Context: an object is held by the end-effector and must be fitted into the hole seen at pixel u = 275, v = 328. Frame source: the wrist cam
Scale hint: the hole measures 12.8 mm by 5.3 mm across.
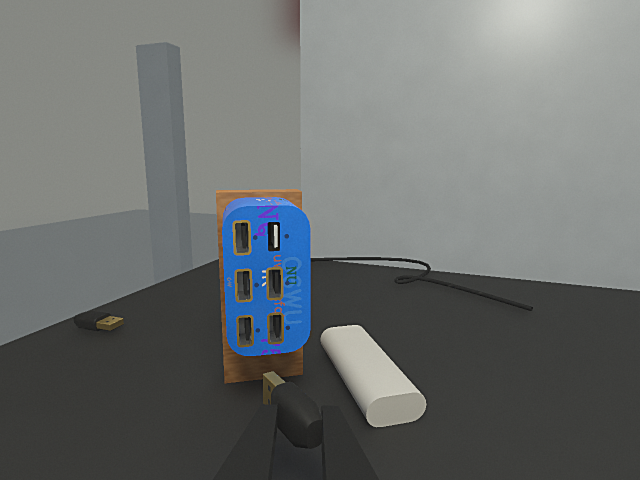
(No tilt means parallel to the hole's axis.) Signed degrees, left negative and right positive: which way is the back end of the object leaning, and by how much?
+20°
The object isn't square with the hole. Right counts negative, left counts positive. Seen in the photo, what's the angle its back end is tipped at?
-20°
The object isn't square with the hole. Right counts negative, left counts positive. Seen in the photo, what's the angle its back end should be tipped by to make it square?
20°
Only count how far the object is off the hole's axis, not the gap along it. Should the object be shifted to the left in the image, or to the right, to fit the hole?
It should be shifted to the right.
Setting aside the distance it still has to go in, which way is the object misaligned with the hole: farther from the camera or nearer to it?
Farther
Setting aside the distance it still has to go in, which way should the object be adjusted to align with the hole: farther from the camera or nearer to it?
Nearer
